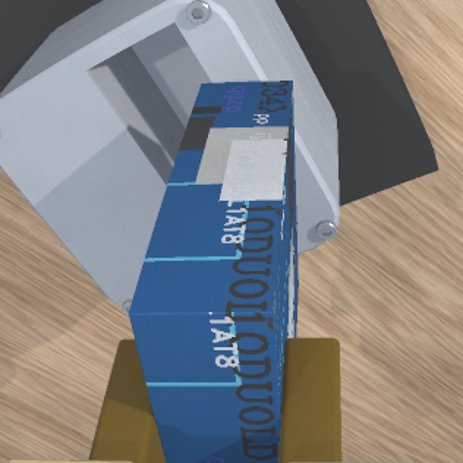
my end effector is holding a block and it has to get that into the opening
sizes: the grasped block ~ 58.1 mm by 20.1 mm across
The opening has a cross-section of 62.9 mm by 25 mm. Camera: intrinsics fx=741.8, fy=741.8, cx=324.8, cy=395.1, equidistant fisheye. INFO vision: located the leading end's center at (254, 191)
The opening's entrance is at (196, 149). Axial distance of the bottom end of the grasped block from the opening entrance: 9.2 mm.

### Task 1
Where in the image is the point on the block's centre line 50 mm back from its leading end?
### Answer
(235, 331)
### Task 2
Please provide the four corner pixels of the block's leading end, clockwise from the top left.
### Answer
(201, 83), (293, 80), (298, 283), (223, 284)
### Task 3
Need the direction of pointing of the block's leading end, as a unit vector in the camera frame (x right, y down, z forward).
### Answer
[0.00, -0.74, 0.67]
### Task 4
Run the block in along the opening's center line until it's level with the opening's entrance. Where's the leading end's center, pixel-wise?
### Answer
(256, 171)
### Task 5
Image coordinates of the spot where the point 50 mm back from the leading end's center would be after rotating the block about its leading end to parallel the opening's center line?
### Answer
(235, 331)
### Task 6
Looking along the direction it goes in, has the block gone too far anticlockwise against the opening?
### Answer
No
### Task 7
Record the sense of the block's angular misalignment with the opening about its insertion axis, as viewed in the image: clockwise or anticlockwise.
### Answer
clockwise
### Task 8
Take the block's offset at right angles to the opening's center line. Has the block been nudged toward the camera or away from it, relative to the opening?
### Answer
Away from it
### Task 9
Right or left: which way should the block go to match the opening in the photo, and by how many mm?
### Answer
Left, 15.9 mm
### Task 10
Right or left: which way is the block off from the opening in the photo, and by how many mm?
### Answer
Right, 15.9 mm
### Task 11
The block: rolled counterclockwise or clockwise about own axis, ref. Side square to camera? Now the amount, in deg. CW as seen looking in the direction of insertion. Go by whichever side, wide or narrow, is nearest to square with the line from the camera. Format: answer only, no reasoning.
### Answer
counterclockwise, 10.2 degrees
